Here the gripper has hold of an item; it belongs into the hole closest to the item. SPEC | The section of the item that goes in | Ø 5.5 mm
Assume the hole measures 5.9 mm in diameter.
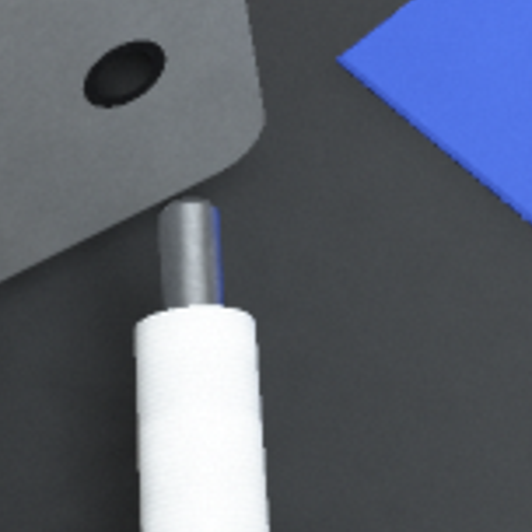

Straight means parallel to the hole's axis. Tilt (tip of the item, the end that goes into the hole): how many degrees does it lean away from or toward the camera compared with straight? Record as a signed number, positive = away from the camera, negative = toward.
-8°

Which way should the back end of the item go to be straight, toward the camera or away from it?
Toward the camera, by 8°.

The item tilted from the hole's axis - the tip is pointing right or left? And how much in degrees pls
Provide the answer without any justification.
26° right

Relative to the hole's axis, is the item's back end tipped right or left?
Left
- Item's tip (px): (188, 206)
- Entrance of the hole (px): (124, 74)
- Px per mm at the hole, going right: 10.7
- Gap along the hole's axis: 15 mm
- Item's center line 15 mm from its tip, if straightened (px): (266, 336)
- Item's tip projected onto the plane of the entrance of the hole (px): (119, 89)
